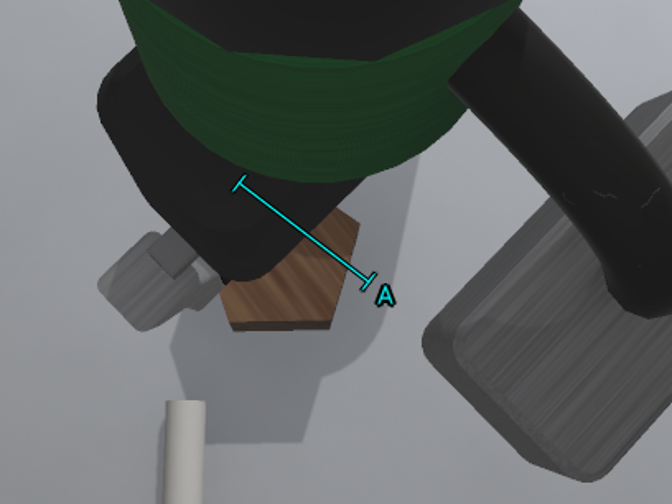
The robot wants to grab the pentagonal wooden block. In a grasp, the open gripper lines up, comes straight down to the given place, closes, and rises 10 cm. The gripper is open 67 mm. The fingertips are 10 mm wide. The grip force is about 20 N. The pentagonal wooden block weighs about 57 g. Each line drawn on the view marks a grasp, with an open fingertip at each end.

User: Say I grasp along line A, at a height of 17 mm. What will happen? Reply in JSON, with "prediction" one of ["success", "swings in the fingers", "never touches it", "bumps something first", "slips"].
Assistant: {"prediction": "success"}
